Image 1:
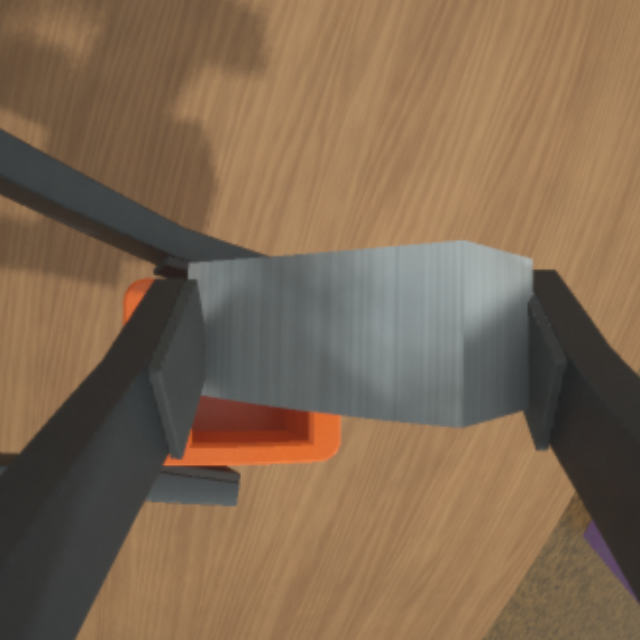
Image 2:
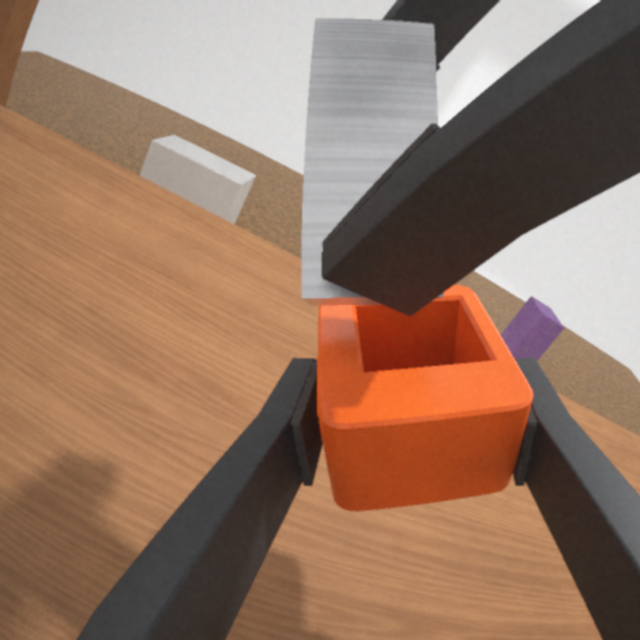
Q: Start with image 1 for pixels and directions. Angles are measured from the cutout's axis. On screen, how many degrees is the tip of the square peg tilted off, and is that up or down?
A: 3°, up
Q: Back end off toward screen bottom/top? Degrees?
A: Toward screen bottom, 3°
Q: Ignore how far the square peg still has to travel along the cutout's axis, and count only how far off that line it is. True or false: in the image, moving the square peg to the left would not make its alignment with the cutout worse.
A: False
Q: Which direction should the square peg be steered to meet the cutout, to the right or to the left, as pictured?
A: It should be steered to the right.
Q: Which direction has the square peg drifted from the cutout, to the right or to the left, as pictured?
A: It has drifted to the left.
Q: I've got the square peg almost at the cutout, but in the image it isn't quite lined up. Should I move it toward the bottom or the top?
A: bottom
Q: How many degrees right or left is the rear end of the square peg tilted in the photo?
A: 33° right.
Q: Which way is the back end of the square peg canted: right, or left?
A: It's canted right.
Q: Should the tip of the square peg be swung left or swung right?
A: It should be swung right.
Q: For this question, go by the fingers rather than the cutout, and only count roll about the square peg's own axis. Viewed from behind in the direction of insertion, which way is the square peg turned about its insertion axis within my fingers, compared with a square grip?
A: Clockwise
